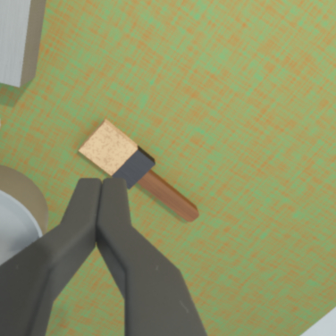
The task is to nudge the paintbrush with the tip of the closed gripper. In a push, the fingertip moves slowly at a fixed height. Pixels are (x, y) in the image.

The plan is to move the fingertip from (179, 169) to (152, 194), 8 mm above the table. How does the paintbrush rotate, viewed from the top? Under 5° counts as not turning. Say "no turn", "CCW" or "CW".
CW
